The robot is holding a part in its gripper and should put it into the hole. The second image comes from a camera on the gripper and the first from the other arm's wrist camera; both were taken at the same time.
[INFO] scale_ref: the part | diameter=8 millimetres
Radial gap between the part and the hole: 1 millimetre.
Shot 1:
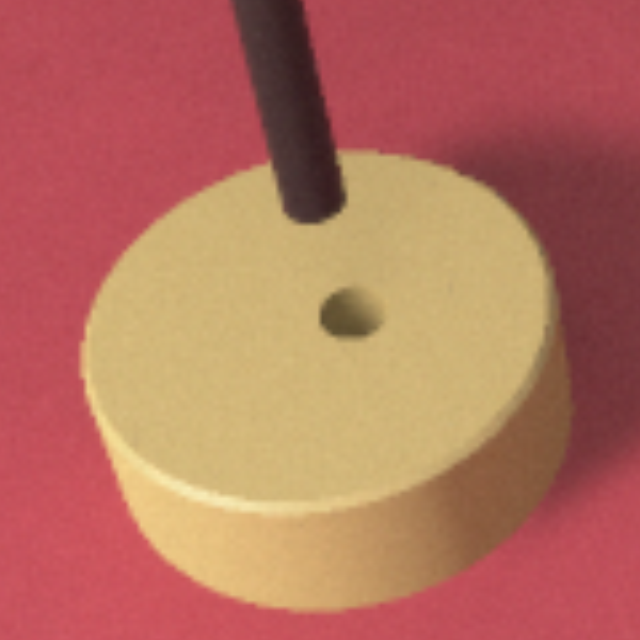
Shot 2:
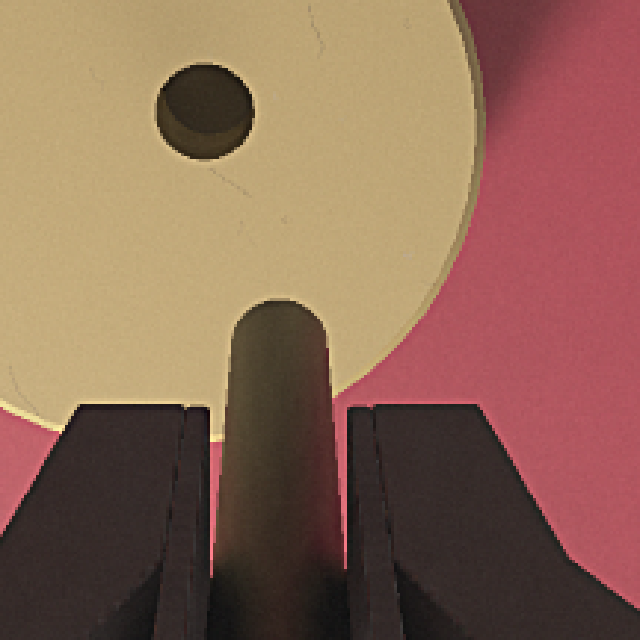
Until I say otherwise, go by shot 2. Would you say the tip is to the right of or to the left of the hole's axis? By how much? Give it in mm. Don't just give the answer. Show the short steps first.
Tip at (279, 345), hole at (204, 112)
Gap along the axis ≈ 36.8 mm
Pushed straight in, it lands at (279, 242)
Its miss has a component of 74.2 px to the right
Scale that way ≈ 9.98 px/mm
Offset = 74.2 / 9.98 = 7.4 mm
Answer: Right, 7.4 mm

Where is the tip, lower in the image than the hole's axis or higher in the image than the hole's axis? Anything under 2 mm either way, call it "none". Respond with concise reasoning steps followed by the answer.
Tip at (279, 345), hole at (204, 112)
Gap along the axis ≈ 36.8 mm
Pushed straight in, it lands at (279, 242)
Its miss has a component of 130.7 px toward the bottom of the picture
Scale that way ≈ 9.74 px/mm
Offset = 130.7 / 9.74 = 13.4 mm
Answer: Lower

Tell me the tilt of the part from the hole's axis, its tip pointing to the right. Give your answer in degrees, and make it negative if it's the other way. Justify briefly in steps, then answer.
Tip at (279, 345)
50 mm back along its center line: (278, 588)
If it were straight, that would be at (279, 586)
The difference has a component of 1.2 px to the left
At about 17.16 px/mm, that's 1.2 / 17.16 = 0.1 mm
Its back end leans asin(0.1 / 50) = 0° that way
Answer: 0
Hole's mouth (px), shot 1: (354, 312)
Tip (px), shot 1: (314, 200)
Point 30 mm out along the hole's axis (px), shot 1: (317, 154)
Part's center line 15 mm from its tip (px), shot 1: (292, 110)
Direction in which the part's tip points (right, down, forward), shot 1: [0.04, 0.70, 0.71]
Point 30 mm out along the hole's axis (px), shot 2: (192, 170)
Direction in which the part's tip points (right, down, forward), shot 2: [0.00, -0.16, 0.99]
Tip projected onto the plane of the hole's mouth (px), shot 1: (362, 397)

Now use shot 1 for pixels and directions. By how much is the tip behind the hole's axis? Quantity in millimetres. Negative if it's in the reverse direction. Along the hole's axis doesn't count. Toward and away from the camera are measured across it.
-15.3
